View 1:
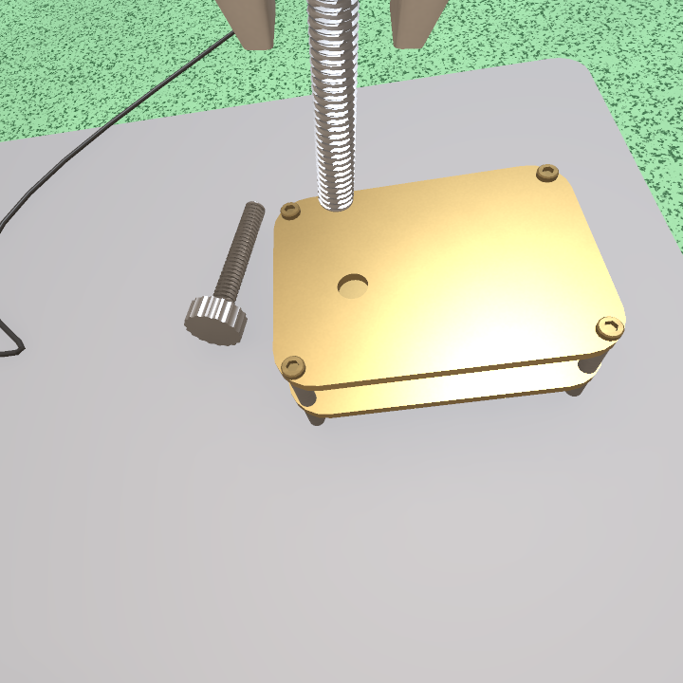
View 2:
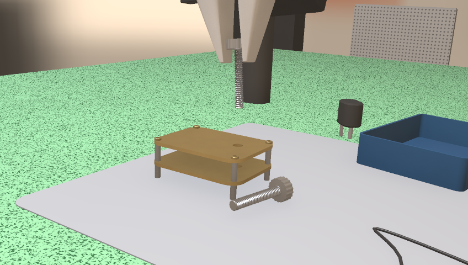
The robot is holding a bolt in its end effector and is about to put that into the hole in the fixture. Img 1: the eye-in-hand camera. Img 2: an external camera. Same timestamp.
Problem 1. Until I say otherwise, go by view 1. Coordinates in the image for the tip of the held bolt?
x=336, y=199

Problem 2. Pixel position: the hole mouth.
x=352, y=286

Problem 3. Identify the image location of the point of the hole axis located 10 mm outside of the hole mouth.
x=348, y=262

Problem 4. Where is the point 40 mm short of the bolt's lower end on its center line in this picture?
x=333, y=14

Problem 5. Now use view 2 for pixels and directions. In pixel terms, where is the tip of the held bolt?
x=239, y=108

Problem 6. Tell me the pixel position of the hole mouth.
x=237, y=145

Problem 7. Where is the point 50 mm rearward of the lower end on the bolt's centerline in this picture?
x=238, y=46

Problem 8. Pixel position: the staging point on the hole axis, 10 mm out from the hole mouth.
x=238, y=133

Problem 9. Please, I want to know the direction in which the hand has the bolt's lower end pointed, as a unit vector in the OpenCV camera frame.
[0.02, 0.99, 0.12]

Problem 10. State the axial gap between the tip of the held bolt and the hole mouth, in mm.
31.9 mm

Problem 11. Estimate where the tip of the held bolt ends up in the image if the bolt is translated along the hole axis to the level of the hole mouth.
x=237, y=145

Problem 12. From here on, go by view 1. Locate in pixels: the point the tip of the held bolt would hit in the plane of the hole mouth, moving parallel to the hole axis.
x=352, y=285

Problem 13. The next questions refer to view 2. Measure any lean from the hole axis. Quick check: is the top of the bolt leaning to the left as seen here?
Yes.

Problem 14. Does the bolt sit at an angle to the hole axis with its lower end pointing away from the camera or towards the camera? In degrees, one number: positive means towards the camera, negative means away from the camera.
7.9

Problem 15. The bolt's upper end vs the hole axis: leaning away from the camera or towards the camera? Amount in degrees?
Away, 7.9 degrees
